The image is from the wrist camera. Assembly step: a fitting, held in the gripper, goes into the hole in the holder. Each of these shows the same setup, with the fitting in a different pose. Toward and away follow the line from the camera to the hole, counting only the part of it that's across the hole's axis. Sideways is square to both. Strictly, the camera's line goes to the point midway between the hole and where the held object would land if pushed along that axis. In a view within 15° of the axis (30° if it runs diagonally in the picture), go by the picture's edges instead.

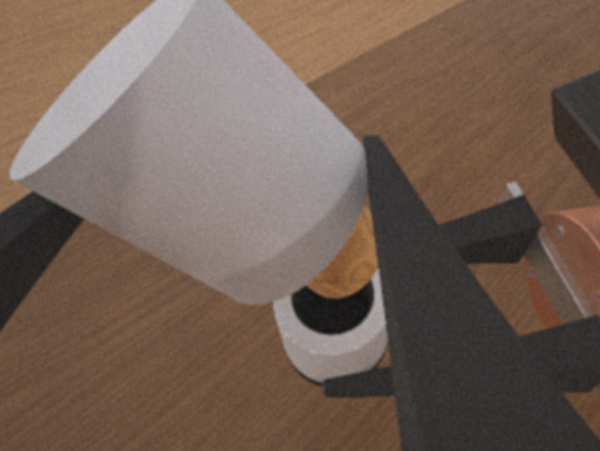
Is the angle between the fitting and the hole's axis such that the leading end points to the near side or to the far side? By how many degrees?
near side, 4°
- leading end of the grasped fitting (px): (347, 254)
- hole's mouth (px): (332, 293)
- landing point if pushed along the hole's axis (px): (349, 305)

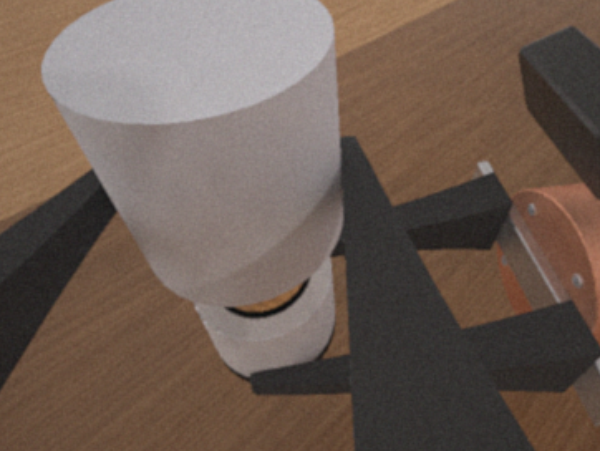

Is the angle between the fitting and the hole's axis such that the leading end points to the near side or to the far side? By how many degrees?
0°
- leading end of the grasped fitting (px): (262, 270)
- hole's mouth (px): (262, 272)
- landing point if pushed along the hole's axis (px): (262, 272)

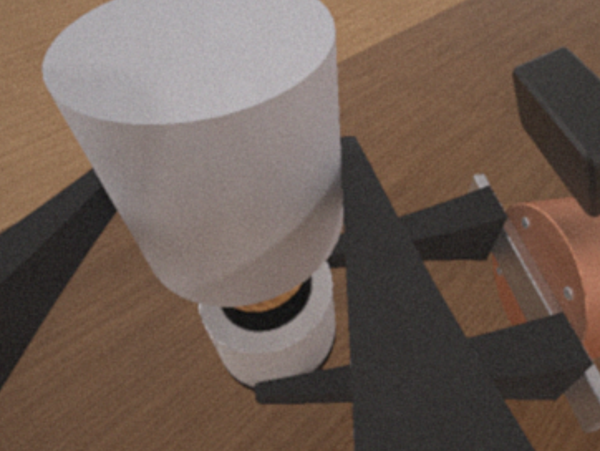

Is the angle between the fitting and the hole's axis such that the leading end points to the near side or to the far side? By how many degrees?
0°
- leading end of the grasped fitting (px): (261, 270)
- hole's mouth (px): (266, 286)
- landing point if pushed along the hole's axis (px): (266, 286)

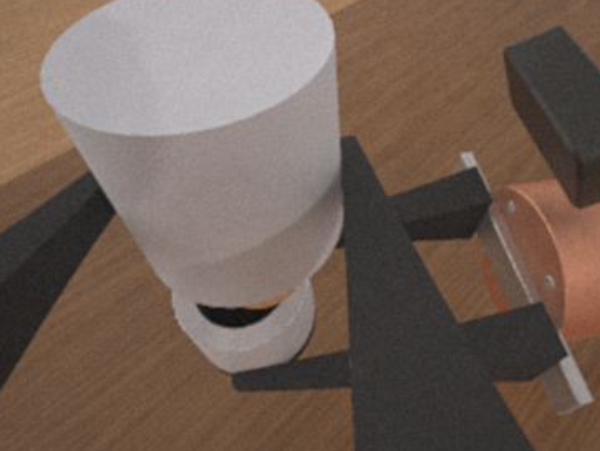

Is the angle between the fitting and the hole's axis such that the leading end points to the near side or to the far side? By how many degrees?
near side, 5°
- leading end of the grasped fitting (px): (262, 267)
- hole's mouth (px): (241, 280)
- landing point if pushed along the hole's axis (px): (265, 274)

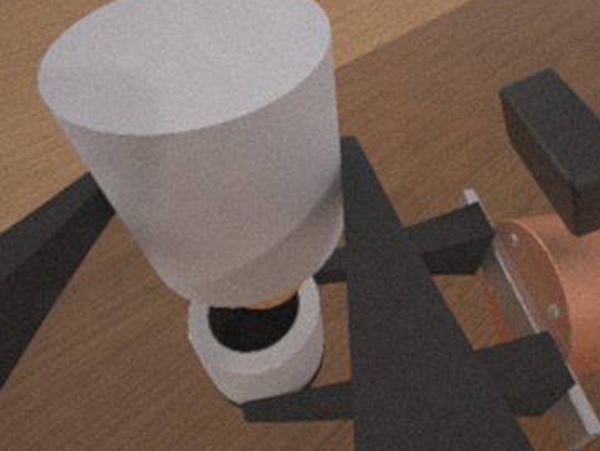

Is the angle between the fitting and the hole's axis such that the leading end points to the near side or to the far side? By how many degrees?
far side, 1°
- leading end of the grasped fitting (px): (265, 267)
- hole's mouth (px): (254, 306)
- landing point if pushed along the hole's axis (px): (272, 294)

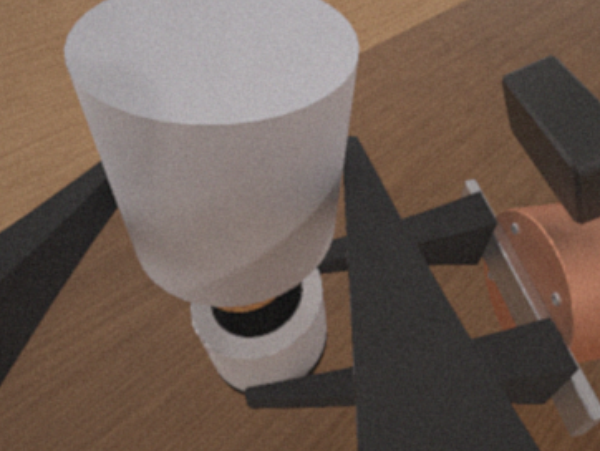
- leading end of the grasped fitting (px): (243, 270)
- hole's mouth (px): (257, 292)
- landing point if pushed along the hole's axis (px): (251, 293)

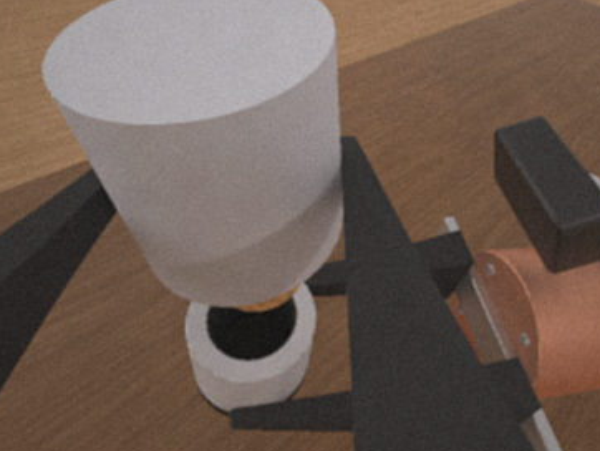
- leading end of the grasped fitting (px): (261, 270)
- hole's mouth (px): (252, 315)
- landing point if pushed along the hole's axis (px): (260, 307)

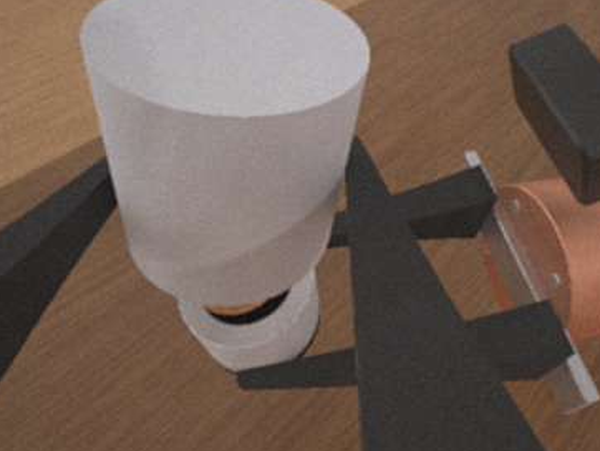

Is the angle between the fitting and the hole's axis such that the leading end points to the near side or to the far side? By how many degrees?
near side, 2°
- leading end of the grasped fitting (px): (233, 273)
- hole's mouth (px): (246, 277)
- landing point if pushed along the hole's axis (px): (237, 281)
